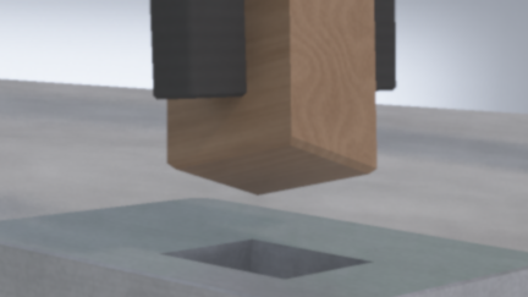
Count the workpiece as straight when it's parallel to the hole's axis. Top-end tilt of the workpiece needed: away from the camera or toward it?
The top end needs tilting 21.8° toward the camera.

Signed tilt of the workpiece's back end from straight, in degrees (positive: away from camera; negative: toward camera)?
+21.8°

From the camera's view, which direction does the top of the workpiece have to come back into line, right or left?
Right

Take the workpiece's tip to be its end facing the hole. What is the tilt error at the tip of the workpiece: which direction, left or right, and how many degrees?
Right, 4.5°

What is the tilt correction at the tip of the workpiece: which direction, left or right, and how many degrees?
Left, 4.5°
